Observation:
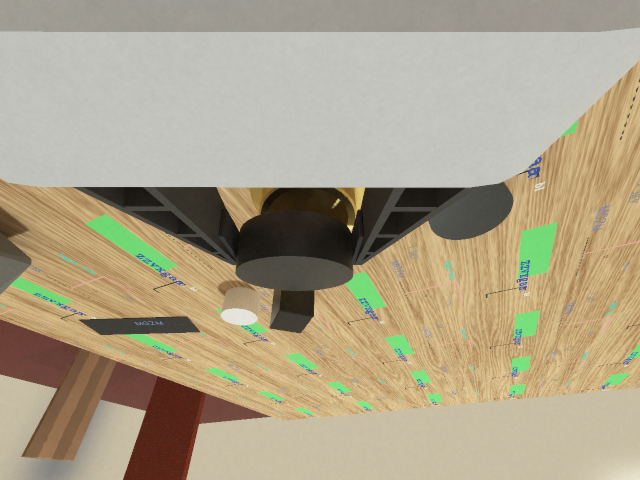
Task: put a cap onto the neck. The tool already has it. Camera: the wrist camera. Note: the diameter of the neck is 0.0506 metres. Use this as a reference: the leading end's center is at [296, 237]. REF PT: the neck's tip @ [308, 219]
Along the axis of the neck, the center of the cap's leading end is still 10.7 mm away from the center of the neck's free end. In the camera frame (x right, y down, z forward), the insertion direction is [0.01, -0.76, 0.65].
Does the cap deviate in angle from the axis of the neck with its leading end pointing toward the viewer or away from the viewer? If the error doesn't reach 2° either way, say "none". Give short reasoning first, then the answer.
If it were straight, the cap would be seen about 48° from end-on
It's seen about 66° from end-on
Its rear end leans 66 - 48 = 18° away from the viewer, so its leading end points toward the viewer
Answer: toward
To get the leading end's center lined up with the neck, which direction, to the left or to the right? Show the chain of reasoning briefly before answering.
Leading end at [296, 237], neck at [308, 219]
Gap along the axis ≈ 10.7 mm
Pushed straight on, it lands at [297, 221]
Its miss has a component of 10.6 px to the left
Scale that way ≈ 1.93 px/mm
Offset = 10.6 / 1.93 = 5.5 mm
Answer: right
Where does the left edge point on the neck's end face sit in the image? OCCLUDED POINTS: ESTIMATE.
[260, 217]
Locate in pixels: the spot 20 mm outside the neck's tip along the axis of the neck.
[307, 249]
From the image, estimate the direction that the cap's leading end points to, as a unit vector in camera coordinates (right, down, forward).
[0.00, -0.92, 0.38]
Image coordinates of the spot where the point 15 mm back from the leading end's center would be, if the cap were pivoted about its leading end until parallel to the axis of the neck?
[294, 261]
